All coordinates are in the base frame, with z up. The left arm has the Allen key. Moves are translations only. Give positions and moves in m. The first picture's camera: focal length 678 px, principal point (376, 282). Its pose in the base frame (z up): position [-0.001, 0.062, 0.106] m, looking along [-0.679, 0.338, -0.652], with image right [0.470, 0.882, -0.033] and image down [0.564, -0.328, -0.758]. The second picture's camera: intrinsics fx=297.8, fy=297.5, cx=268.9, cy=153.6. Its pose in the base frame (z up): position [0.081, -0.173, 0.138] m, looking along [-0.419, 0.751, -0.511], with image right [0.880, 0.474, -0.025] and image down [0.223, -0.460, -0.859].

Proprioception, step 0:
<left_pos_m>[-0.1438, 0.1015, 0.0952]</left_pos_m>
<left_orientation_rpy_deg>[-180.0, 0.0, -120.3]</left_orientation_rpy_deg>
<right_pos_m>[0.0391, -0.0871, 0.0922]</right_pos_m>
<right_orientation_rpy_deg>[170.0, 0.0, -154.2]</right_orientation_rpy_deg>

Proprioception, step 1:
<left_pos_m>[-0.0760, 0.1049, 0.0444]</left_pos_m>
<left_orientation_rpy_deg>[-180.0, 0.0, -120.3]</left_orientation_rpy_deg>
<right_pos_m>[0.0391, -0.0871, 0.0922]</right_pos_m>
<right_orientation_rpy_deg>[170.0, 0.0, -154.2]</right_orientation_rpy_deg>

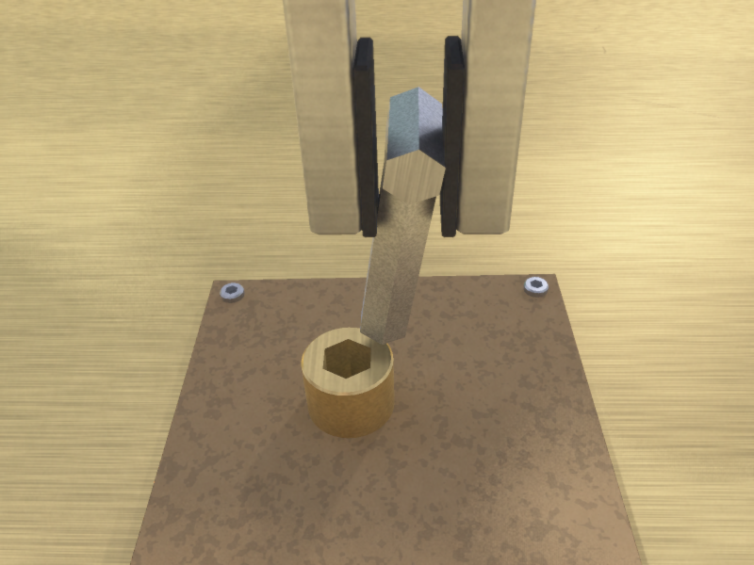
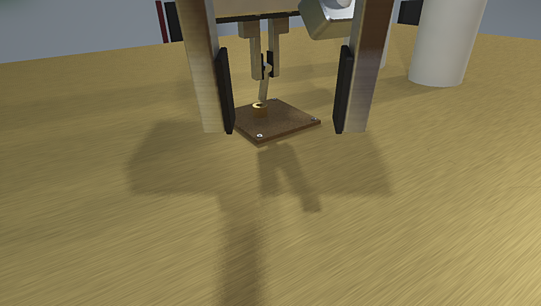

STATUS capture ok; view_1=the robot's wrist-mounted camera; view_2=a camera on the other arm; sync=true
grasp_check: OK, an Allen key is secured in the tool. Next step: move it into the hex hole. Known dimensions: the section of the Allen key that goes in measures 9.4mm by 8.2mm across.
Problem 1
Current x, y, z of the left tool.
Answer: [-0.0760, 0.1049, 0.0444]
